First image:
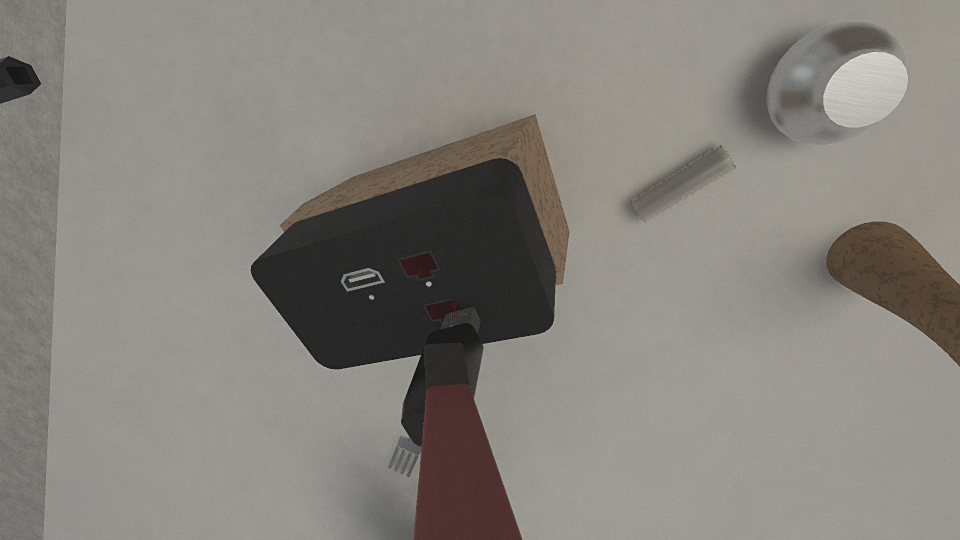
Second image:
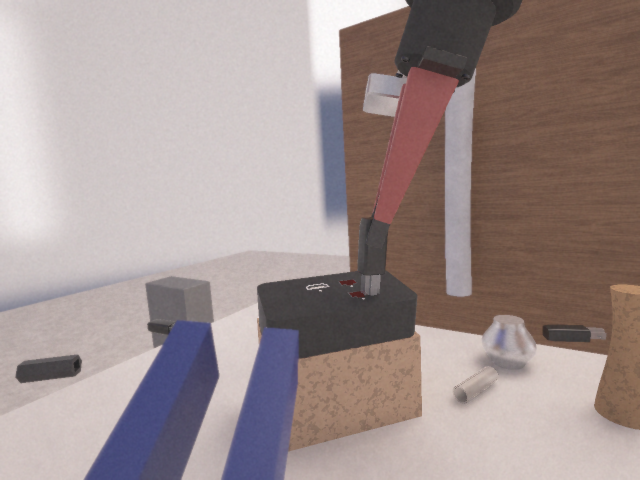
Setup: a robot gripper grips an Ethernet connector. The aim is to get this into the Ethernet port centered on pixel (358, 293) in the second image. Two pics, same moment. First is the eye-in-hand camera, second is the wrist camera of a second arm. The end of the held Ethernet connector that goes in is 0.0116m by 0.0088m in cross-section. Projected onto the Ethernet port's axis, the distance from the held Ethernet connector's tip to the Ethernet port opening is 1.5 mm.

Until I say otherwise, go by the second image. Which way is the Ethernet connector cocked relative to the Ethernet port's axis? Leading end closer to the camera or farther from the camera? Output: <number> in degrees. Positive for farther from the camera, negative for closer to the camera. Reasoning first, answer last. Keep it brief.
If it were straight, the Ethernet connector would be seen about 64° from end-on
It's seen about 71° from end-on
Its tail end leans 71 - 64 = 7° farther from the camera, so its leading end points closer to the camera
Answer: -7
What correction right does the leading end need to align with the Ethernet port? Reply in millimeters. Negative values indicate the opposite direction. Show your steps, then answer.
Leading end at (369, 292), Ethernet port at (358, 293)
Gap along the axis ≈ 1.5 mm
Pushed straight in, it lands at (369, 294)
Its miss has a component of 11.3 px right
Scale that way ≈ 1.42 px/mm
Offset = 11.3 / 1.42 = 8.0 mm
Answer: -8.0
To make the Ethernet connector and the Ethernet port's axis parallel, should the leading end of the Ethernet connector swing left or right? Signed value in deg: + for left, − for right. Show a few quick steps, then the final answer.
Leading end at (369, 292)
30 mm back along its center line: (372, 251)
If it were straight, that would be at (371, 252)
The difference has a component of 1.1 px right
At about 1.48 px/mm, that's 1.1 / 1.48 = 0.7 mm
Its tail end leans asin(0.7 / 30) = 1° that way, so its leading end points left
Answer: -1
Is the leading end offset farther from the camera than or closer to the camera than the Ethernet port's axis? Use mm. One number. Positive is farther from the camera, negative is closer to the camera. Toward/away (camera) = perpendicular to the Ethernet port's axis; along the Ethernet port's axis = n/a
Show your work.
The second image: leading end at (369, 292), Ethernet port at (358, 293)
The first image: leading end at (463, 317), Ethernet port at (443, 310)
Let g be the gap along the axis, d the offset away from the second image's camera, and s the offset to the right in the second image
s ≈ 8.0 mm
In the second image it looks 1.0 mm out along the axis: 0.9 g + 0.43 d - 0.01 s = 1.0
In the first image it looks 0.0 mm out along the axis: 0.67 g - 0.72 d - 0.19 s = 0.0
Solving: g = 1.5 mm, d = -0.7 mm
Answer: -0.7
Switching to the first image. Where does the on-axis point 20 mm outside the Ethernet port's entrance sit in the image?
(429, 347)
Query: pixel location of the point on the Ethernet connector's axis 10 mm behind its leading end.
(458, 333)
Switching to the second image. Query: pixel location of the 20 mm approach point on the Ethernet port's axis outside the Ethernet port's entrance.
(359, 267)
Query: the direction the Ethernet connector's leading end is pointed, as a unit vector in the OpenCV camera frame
[-0.03, 0.98, 0.19]
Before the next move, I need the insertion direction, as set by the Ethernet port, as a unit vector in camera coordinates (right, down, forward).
[0.01, 0.96, 0.29]
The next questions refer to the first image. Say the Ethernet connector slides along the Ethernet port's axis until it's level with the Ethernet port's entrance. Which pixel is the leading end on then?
(463, 314)
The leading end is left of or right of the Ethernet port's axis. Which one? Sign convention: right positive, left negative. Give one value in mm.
7.9
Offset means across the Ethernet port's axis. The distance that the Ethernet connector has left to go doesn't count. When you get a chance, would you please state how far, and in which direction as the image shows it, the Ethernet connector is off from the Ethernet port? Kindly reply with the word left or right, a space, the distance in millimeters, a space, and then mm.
right 7.9 mm
